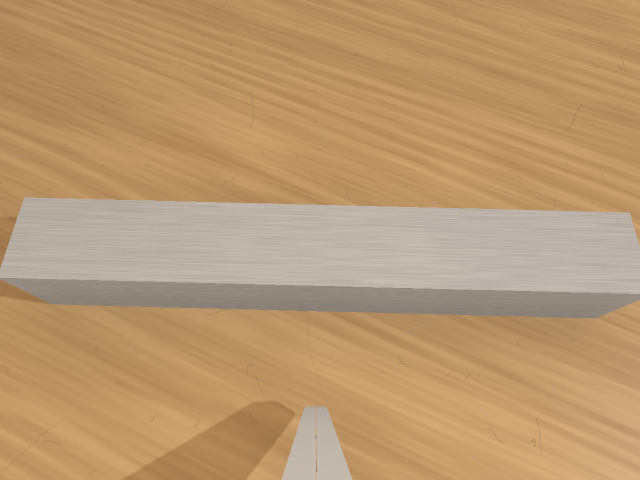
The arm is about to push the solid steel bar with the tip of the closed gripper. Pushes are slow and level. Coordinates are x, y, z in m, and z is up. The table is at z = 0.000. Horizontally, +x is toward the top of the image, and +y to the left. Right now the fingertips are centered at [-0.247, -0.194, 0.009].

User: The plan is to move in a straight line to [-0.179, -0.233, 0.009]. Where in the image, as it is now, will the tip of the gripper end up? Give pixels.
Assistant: [416, 223]

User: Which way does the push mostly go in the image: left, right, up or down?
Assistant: up

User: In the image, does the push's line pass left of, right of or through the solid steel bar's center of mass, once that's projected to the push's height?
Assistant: Right of it

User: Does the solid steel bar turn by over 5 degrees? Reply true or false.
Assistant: true
